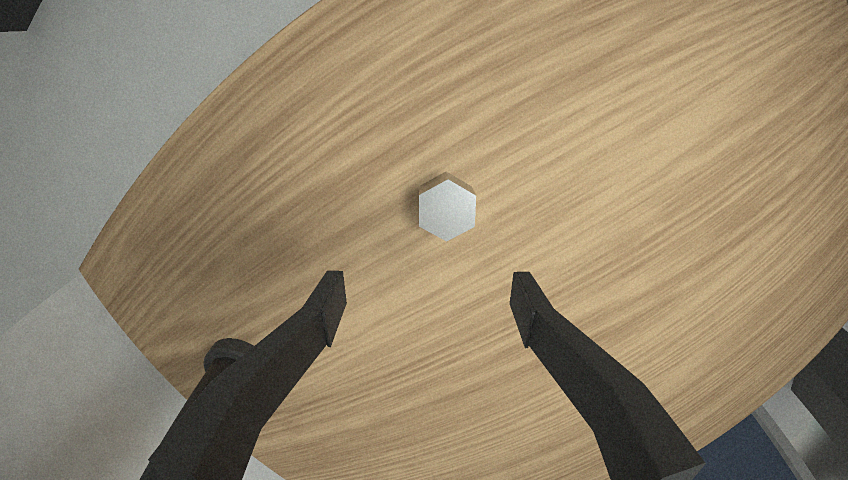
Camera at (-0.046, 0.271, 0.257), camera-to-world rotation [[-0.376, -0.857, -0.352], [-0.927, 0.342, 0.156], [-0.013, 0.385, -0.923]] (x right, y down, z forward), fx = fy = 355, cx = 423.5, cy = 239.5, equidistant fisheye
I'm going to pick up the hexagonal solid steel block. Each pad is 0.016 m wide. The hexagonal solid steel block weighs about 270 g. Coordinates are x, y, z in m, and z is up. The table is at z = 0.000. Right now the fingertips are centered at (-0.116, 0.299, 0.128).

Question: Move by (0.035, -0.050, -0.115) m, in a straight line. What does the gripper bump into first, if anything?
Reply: Nothing

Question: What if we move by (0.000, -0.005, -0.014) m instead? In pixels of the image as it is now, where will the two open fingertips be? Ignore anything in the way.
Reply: (361, 268) and (515, 268)

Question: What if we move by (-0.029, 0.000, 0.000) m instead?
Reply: (374, 337) and (526, 336)

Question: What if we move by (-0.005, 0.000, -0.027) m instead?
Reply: (361, 268) and (503, 269)

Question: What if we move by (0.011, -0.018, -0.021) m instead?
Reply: (377, 232) and (530, 233)

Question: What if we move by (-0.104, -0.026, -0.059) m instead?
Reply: (468, 353) and (564, 348)

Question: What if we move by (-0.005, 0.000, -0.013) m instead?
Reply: (355, 281) and (508, 281)

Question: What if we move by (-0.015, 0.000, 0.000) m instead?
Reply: (361, 315) and (519, 315)
